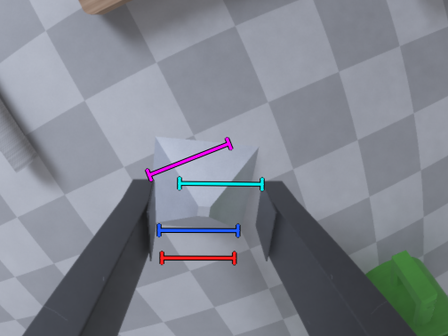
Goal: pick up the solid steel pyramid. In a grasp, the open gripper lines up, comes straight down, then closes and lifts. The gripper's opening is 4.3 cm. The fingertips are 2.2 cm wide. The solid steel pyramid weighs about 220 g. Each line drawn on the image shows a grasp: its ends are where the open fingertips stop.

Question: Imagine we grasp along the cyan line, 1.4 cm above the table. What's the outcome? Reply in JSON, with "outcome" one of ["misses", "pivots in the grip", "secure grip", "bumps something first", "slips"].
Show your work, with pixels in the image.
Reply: Open fingertips: [179, 183] and [262, 184]
Way in: a finger hits the solid steel pyramid at [178, 201].
Answer: {"outcome": "bumps something first"}
